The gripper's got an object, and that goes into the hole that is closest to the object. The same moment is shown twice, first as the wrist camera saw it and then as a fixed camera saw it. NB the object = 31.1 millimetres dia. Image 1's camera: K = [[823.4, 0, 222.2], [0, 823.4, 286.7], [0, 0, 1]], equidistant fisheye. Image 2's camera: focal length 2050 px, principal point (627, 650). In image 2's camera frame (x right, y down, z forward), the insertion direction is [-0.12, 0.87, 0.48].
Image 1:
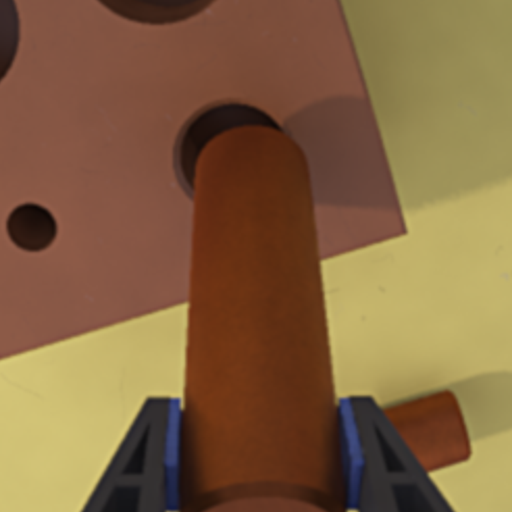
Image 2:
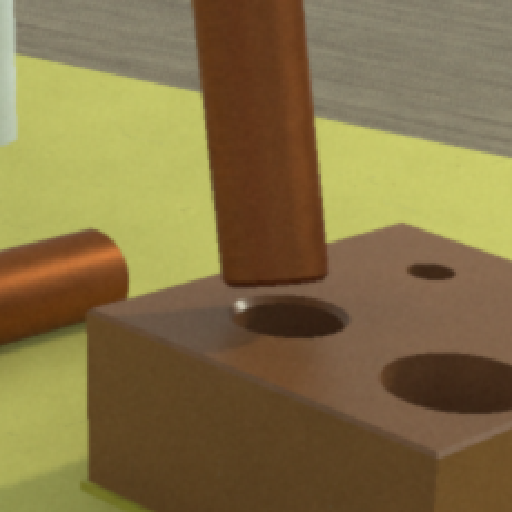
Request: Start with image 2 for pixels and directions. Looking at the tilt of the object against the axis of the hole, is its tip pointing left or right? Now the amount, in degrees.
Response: 7.9° right
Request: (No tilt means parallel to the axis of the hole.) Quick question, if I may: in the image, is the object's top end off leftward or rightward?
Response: It is off 7.9° leftward.
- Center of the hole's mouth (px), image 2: (289, 316)
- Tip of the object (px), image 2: (276, 283)
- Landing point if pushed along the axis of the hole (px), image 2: (275, 317)
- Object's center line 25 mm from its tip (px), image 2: (267, 195)
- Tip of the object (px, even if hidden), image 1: (252, 169)
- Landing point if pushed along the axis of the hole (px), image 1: (250, 158)
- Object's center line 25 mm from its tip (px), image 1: (254, 226)
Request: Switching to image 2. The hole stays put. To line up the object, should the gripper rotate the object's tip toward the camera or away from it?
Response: Rotate the tip 16.0° away from the camera.
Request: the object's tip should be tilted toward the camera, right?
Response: no
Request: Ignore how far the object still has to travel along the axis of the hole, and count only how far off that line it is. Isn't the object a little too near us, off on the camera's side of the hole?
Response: Yes
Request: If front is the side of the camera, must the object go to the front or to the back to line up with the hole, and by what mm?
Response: To the back, 2 mm.
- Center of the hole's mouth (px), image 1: (234, 158)
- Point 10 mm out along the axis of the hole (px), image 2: (290, 283)
